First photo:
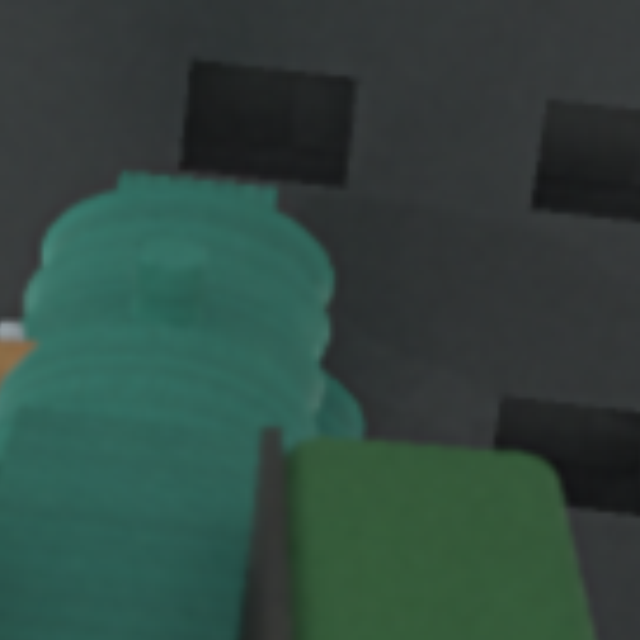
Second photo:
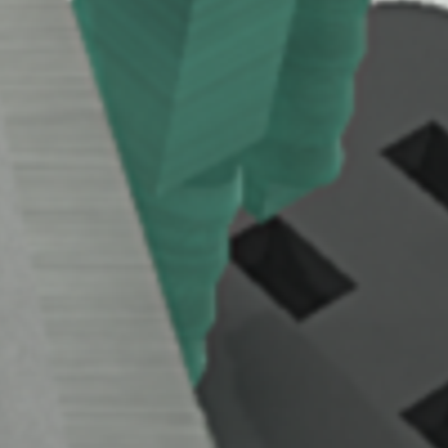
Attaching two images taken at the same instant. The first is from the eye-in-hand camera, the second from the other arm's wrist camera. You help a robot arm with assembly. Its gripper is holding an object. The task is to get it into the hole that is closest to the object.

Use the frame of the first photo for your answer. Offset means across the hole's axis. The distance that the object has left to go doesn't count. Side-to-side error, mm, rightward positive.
-3.7 mm
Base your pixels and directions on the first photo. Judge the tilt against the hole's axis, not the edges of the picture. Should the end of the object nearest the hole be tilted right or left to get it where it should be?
left
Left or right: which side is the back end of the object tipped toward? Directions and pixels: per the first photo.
Left
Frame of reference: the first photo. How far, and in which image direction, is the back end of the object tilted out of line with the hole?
2° to the left
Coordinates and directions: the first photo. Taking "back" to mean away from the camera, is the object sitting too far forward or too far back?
too far back
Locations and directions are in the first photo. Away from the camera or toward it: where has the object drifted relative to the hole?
Away from it
